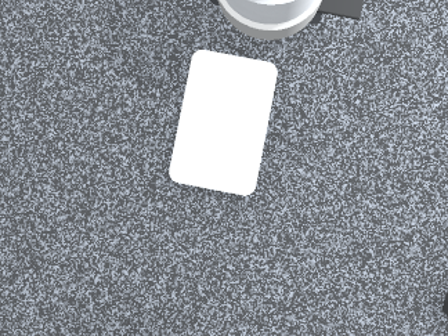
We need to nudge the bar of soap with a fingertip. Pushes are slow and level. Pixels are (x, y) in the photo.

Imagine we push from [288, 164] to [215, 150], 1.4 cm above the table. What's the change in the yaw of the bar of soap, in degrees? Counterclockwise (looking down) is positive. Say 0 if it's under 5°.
-29
